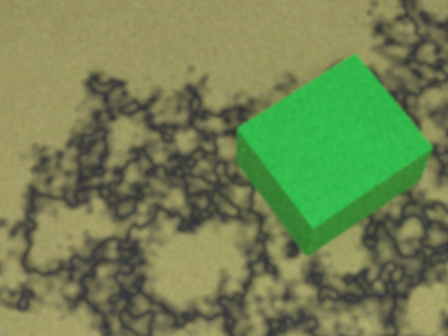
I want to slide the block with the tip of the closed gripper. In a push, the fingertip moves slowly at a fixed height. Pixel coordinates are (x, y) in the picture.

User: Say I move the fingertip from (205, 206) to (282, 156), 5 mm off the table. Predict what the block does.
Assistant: It slides, and turns clockwise by about 15° (seen from above).
